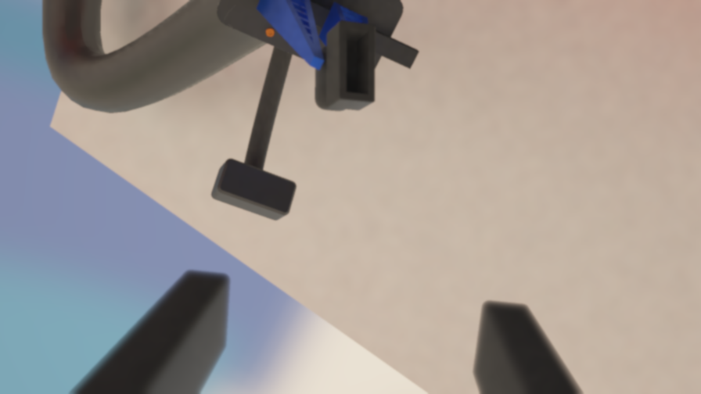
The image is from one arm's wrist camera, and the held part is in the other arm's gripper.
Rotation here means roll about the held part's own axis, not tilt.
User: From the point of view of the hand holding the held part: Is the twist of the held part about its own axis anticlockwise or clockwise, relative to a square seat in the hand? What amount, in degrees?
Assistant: 17 deg clockwise
